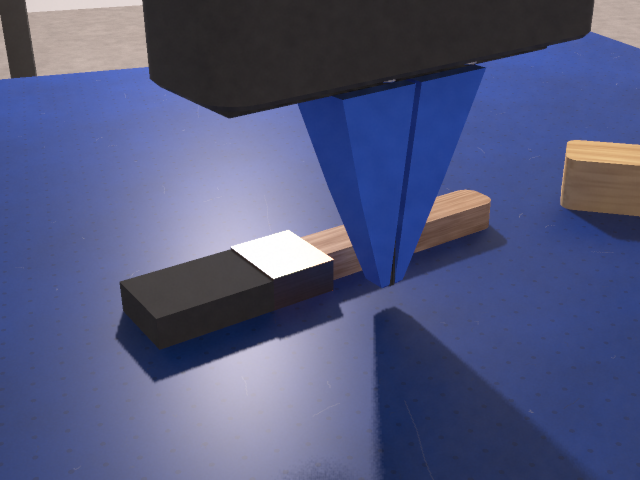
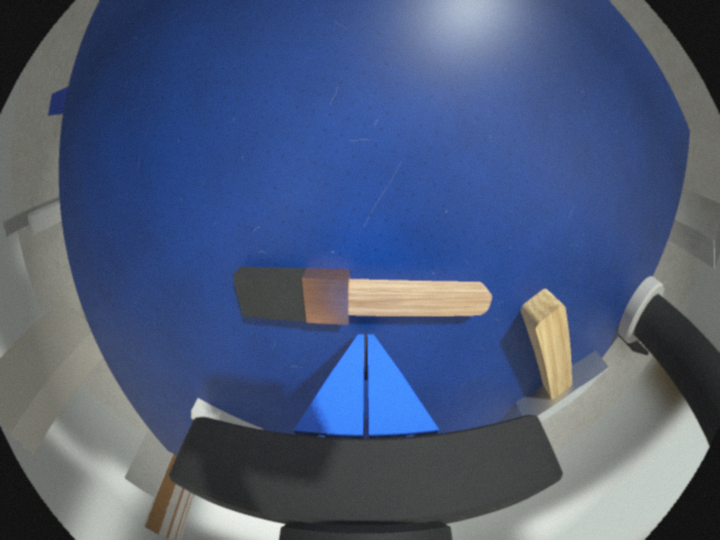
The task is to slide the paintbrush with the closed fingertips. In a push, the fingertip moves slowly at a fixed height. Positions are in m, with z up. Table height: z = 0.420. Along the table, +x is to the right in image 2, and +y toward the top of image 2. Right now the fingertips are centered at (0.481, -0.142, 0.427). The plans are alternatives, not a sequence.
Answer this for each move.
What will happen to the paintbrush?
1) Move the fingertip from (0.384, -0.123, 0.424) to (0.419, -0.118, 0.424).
It slides along with almost no turn.
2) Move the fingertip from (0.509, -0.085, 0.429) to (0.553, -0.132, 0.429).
It slides, and turns clockwise by about 15° (seen from above).
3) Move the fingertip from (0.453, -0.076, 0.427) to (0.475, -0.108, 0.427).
It slides along with almost no turn.
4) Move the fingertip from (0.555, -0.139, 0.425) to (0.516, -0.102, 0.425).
It slides, and turns counterclockwise by about 15° (seen from above).
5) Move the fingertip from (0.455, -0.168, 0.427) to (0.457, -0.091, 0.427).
It slides, and turns clockwise by about 25° (seen from above).
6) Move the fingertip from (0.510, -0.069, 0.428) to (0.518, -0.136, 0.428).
It slides, and turns clockwise by about 25° (seen from above).
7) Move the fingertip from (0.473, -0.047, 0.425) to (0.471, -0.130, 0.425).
It slides, and turns counterclockwise by about 20° (seen from above).
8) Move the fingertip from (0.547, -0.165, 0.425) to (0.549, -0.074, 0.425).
It slides, and turns counterclockwise by about 25° (seen from above).
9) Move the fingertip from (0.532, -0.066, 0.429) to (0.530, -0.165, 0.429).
It slides, and turns clockwise by about 35° (seen from above).
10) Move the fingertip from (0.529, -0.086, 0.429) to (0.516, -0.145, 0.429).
It slides, and turns clockwise by about 30° (seen from above).
